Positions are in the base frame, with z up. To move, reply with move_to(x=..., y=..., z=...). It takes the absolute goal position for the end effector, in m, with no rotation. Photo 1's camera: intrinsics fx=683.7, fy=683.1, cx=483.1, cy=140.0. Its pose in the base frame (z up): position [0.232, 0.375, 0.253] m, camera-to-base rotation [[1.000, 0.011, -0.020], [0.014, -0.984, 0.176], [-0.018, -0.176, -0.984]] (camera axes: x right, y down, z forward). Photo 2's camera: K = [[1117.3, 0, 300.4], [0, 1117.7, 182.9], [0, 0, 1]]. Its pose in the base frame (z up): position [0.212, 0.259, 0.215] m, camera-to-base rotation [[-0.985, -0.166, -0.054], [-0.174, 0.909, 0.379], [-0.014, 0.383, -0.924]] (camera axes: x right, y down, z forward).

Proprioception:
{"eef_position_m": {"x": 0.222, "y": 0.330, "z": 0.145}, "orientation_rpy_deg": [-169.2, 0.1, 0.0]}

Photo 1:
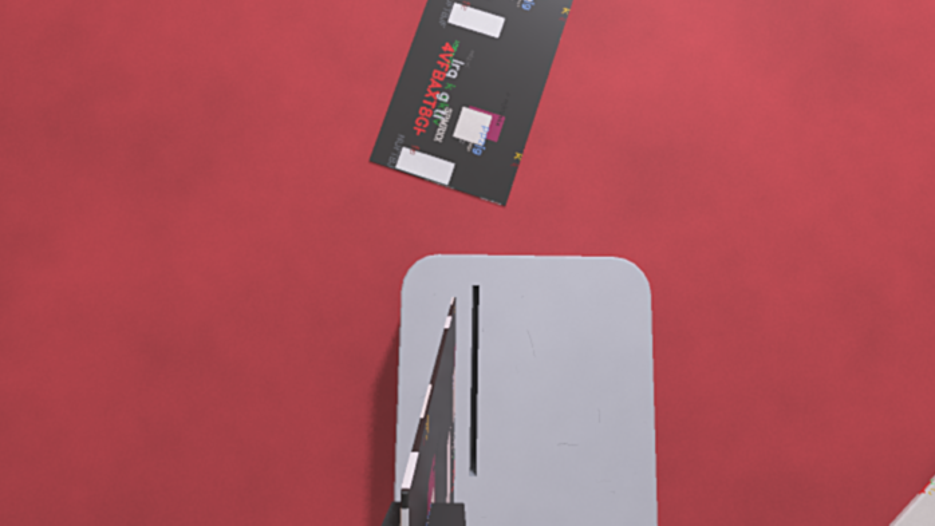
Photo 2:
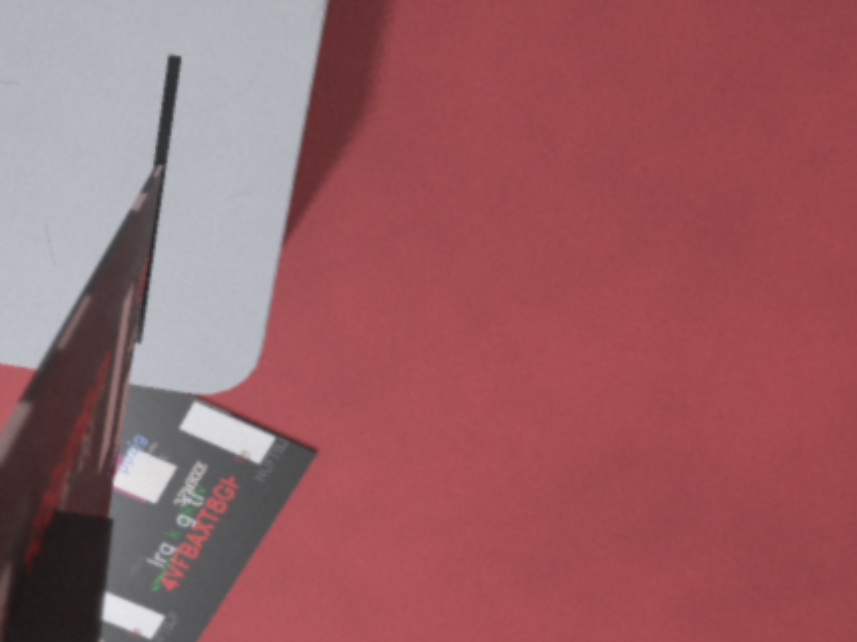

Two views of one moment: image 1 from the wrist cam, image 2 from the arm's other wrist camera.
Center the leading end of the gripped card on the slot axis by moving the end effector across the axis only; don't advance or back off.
move_to(x=0.225, y=0.330, z=0.145)
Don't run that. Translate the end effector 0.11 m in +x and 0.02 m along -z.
move_to(x=0.332, y=0.330, z=0.125)
